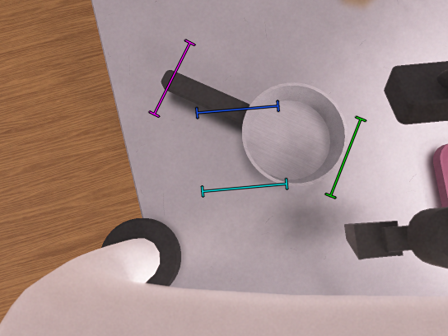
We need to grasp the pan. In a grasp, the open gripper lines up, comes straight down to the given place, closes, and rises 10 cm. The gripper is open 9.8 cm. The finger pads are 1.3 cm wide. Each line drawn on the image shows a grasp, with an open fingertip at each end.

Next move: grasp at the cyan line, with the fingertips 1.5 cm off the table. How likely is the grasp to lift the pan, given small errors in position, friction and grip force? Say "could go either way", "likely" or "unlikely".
unlikely
